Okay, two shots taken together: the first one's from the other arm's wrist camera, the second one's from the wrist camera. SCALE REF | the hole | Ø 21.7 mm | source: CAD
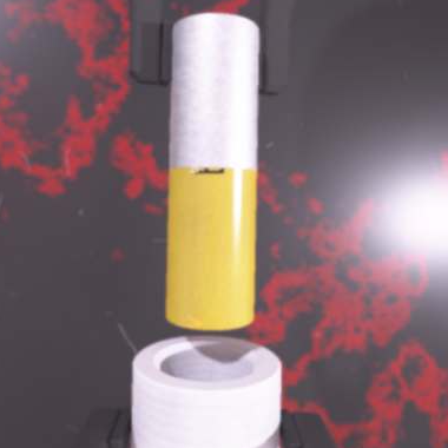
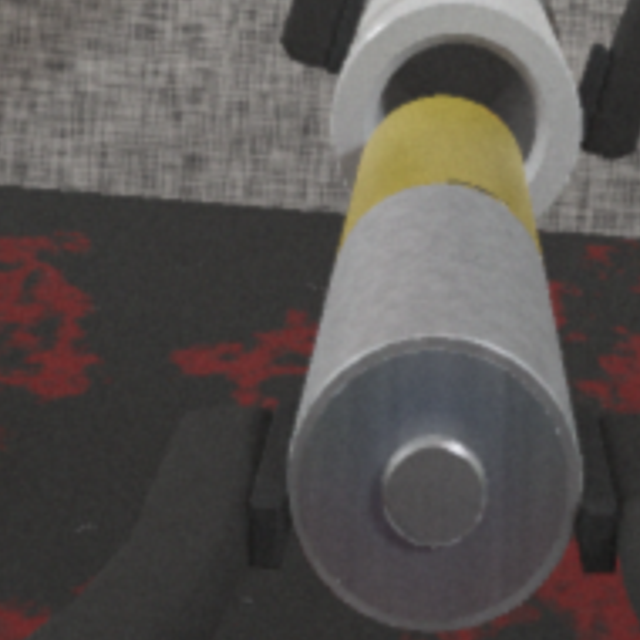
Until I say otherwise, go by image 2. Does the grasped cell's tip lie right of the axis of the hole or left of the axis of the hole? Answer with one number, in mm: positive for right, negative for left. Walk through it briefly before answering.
Tip at [441, 178], hole at [456, 126]
Gap along the axis ≈ 8.1 mm
Pushed straight in, it lands at [442, 160]
Its miss has a component of 13.5 px left
Scale that way ≈ 7.53 px/mm
Offset = 13.5 / 7.53 = 1.8 mm
Answer: -1.8
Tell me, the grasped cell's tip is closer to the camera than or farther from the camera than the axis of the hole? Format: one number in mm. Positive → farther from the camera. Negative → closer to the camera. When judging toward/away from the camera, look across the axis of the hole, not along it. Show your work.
Image 2: tip at [441, 178], hole at [456, 126]
Image 1: tip at [209, 317], hole at [207, 358]
Let g be the gap along the axis, d the offset away from image 2's camera, and s the offset to the right in image 2
s ≈ -1.8 mm
In image 2 it looks 6.4 mm out along the axis: 0.26 g + 0.97 d + 0.02 s = 6.4
In image 1 it looks 9.2 mm out along the axis: 0.94 g + 0.33 d - 0.1 s = 9.2
Solving: g = 8.0 mm, d = 4.5 mm
Answer: +4.5
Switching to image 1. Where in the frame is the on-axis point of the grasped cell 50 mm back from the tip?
[214, 111]
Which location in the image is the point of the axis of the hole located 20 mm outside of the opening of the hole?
[209, 271]
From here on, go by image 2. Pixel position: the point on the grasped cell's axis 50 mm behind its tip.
[437, 357]
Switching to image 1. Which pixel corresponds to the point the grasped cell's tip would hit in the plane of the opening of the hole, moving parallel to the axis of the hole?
[209, 351]
